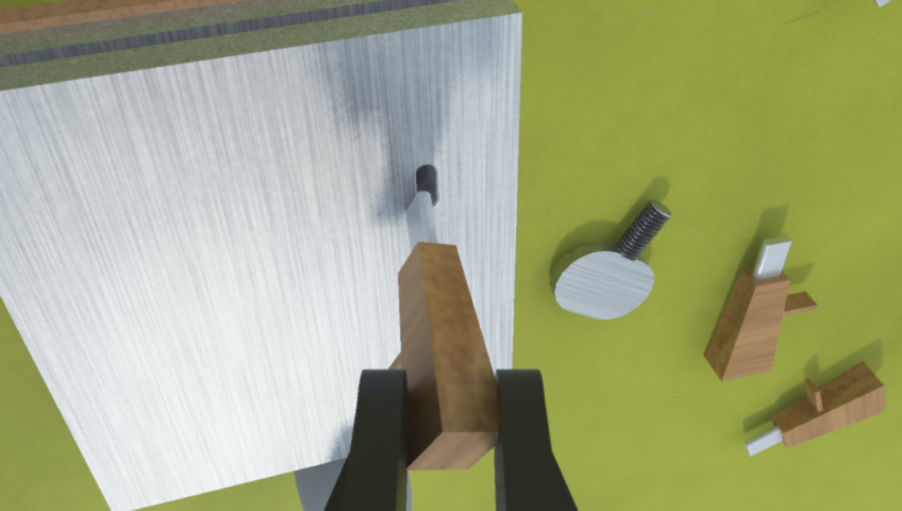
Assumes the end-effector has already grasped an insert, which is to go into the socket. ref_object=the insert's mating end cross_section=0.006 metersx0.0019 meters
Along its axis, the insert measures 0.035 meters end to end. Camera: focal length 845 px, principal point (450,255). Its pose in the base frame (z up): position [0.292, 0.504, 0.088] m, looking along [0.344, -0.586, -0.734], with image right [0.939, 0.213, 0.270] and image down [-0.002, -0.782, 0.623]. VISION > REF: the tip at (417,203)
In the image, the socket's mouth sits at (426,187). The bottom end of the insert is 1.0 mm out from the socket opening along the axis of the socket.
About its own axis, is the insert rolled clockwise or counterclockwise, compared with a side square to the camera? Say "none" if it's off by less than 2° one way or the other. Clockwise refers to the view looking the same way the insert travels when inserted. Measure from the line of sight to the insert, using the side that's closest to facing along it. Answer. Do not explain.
Clockwise
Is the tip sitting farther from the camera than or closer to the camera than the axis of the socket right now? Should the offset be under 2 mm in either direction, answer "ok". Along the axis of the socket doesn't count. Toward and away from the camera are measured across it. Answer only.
ok
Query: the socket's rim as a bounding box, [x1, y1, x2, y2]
[416, 165, 437, 207]
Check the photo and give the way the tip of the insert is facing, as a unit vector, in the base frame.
[0.04, 0.32, -0.94]
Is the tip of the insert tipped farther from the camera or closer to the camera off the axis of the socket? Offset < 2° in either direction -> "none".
Closer
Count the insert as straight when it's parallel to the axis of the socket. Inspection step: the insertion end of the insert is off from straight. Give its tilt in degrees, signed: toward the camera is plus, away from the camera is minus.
15°
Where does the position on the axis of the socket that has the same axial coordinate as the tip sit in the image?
(428,191)
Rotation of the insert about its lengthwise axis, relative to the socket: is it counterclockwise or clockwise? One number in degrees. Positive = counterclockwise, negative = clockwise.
-20
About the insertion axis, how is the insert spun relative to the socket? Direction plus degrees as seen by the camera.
CW 20°
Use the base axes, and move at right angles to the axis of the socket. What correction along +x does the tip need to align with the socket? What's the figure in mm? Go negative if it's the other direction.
+1.2
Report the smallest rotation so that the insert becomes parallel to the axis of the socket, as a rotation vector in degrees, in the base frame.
[-19, 2, 0]
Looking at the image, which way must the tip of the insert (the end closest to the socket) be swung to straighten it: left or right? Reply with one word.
left
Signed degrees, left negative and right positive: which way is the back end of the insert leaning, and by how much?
-11°
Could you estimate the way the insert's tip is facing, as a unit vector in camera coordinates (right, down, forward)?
[-0.15, -0.84, 0.52]
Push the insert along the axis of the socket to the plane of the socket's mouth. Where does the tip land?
(415,199)
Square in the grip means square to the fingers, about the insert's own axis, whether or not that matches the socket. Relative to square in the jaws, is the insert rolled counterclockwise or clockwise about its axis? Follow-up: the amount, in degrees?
22° clockwise
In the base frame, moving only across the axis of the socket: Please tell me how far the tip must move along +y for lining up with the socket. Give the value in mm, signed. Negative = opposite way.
+2.0
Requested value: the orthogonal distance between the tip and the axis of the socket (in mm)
2.3
